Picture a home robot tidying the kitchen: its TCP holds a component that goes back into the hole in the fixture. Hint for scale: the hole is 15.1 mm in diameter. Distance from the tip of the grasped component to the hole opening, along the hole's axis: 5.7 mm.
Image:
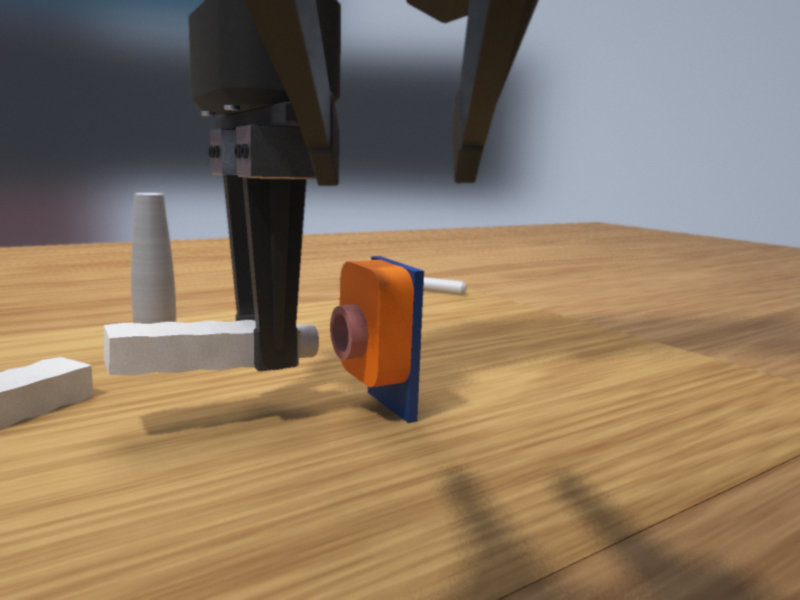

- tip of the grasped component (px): [313, 340]
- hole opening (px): [340, 332]
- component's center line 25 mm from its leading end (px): [251, 343]
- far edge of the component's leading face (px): [307, 341]
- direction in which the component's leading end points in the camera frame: [0.87, -0.01, 0.49]
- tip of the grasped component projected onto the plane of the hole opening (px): [326, 339]
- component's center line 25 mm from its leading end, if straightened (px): [251, 347]

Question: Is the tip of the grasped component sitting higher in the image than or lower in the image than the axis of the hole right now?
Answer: lower

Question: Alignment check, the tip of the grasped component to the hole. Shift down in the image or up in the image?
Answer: up

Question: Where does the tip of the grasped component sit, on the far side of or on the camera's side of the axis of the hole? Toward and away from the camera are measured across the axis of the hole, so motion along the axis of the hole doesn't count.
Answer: far side

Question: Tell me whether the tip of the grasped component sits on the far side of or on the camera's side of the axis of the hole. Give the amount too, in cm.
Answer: 1.52 cm to the far side

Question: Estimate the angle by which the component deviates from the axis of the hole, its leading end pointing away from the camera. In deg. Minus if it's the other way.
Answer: 1
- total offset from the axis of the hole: 1.53 cm
